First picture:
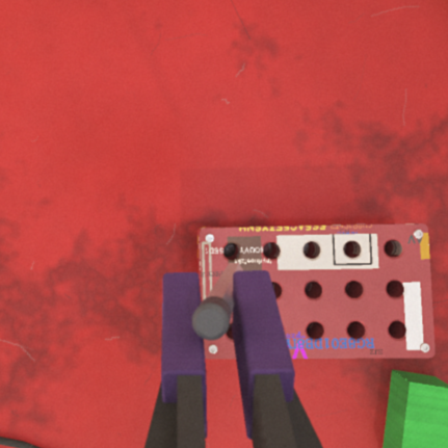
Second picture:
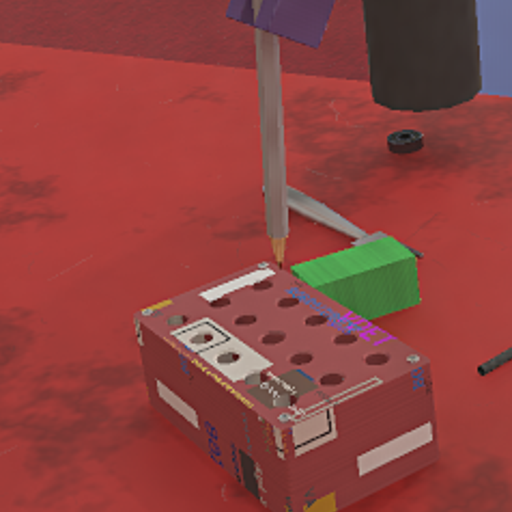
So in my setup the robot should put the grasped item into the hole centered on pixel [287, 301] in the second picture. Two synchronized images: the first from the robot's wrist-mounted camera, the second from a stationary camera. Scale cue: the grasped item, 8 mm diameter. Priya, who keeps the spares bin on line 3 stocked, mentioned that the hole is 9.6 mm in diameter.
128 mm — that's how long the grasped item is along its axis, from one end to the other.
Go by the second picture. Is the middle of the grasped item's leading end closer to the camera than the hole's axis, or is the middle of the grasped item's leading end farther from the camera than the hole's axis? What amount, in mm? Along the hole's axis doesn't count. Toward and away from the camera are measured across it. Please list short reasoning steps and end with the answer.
The second picture: leading end at (280, 269), hole at (287, 301)
The first picture: leading end at (235, 267), hole at (356, 330)
Let g be the gap along the axis, d the offset away from the second picture's camera, and s the offset to the right in the second picture
s ≈ -1.3 mm
In the second picture it looks 11.9 mm out along the axis: 0.88 g + 0.47 d = 11.9
In the first picture it looks -54.9 mm out along the axis: 0.34 g + 0.94 d + 0.08 s = -54.9
Solving: g = 55.3 mm, d = -78.3 mm
So: 78.3 mm closer
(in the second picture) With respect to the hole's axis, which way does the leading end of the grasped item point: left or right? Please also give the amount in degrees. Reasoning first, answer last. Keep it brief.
Leading end at (280, 269)
50 mm back along its center line: (273, 150)
If it were straight, that would be at (262, 143)
The difference has a component of 10.1 px right
At about 2.82 px/mm, that's 10.1 / 2.82 = 3.6 mm
Its rear end leans asin(3.6 / 50) = 4° that way, so its leading end points left
So: 4° left
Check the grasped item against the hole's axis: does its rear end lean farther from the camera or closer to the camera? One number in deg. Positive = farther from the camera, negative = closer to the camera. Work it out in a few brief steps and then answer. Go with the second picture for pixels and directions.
Leading end at (280, 269)
50 mm back along its center line: (273, 150)
If it were straight, that would be at (262, 143)
The difference has a component of 6.4 px closer to the camera
At about 1.06 px/mm, that's 6.4 / 1.06 = 6.0 mm
Its rear end leans asin(6.0 / 50) = 7° that way, so its leading end points farther from the camera
So: -7
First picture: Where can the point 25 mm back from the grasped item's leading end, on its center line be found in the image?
(233, 273)
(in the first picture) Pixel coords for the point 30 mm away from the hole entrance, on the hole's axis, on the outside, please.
(376, 343)
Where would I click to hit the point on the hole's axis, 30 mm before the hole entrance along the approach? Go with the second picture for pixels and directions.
(278, 238)
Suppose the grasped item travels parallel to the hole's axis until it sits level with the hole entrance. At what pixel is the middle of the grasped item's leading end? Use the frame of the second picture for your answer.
(298, 398)
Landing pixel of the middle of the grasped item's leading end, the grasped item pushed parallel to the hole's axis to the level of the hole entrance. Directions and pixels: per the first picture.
(225, 259)
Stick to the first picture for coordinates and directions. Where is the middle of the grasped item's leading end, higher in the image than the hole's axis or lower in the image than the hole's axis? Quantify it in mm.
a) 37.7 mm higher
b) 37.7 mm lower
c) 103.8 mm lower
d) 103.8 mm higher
a
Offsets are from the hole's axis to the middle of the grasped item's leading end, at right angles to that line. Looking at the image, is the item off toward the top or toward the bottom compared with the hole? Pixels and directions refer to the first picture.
It's off toward the top of the image.
